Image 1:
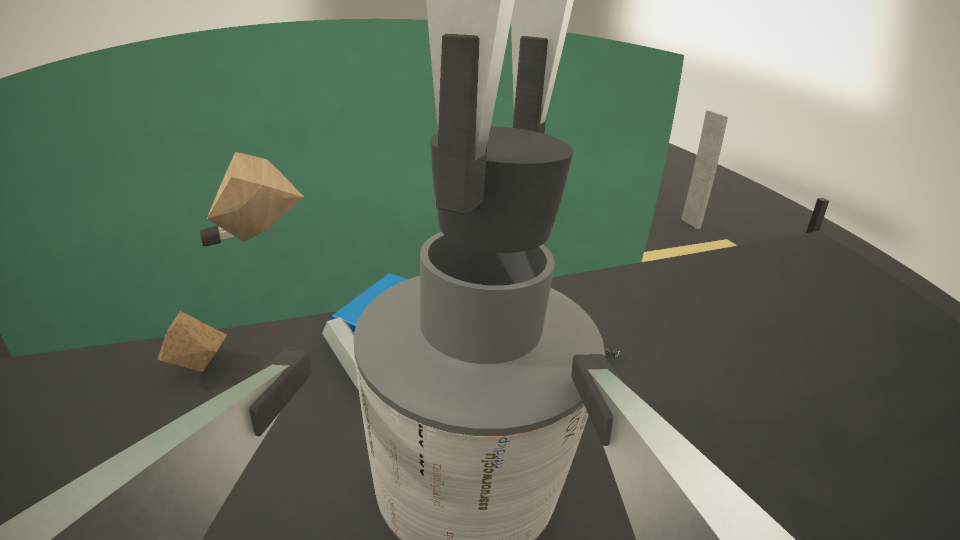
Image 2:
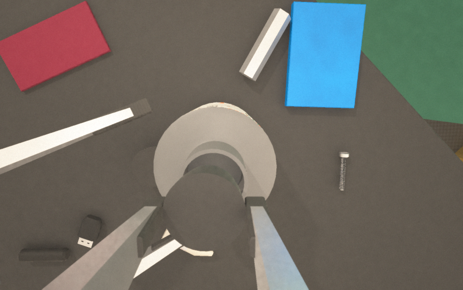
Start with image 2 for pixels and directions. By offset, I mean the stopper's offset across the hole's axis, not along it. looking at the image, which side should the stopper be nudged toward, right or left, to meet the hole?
right
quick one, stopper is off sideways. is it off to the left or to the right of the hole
to the left
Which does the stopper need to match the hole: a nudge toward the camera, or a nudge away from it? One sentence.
It needs a nudge toward the camera.
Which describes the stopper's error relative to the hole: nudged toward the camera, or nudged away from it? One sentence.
It's nudged away from the camera.
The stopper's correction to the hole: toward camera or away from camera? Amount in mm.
Toward camera, 2 mm.
